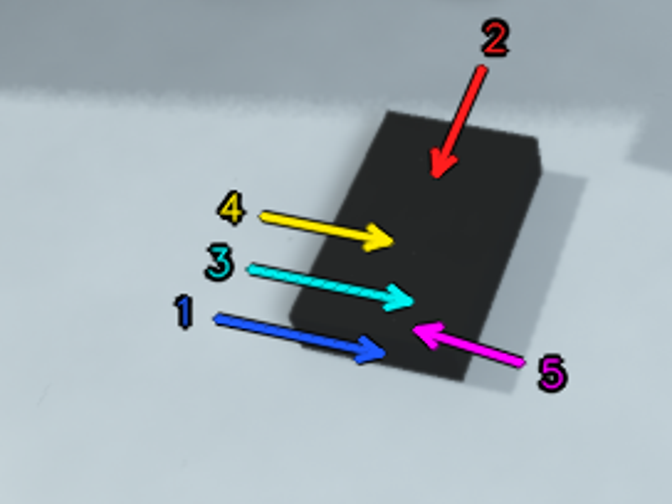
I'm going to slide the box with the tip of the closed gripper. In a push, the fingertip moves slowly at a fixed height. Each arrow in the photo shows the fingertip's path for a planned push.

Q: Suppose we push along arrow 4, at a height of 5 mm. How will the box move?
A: It slides along with almost no turn.
